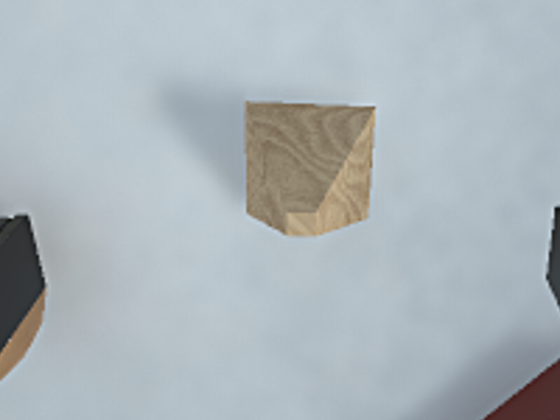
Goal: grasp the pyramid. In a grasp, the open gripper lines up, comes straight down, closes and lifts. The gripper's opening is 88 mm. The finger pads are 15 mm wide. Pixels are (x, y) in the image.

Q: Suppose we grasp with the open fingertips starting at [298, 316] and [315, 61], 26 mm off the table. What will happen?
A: It's held firmly, and lifts cleanly.
